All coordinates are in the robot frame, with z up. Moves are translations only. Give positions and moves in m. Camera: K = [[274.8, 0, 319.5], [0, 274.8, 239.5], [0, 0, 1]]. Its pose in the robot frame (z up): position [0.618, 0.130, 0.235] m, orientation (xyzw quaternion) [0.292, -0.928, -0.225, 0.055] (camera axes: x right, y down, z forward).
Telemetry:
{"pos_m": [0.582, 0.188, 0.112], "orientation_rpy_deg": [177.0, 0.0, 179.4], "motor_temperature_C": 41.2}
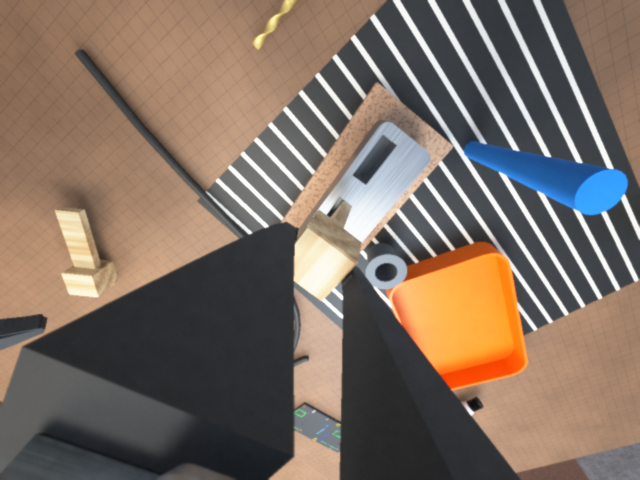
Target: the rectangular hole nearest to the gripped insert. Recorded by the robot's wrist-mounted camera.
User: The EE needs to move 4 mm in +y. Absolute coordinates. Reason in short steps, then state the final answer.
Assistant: Now at [0.582, 0.188, 0.112]
Move by [0.000, 0.004, 0.000]
x: 0.582 + 0.000 = 0.582
y: 0.188 + 0.004 = 0.192
z: 0.112 + 0.000 = 0.112
Answer: [0.582, 0.192, 0.112]
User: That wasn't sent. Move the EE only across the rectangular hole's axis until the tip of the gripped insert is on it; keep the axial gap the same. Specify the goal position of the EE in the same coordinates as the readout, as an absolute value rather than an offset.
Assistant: [0.583, 0.192, 0.112]
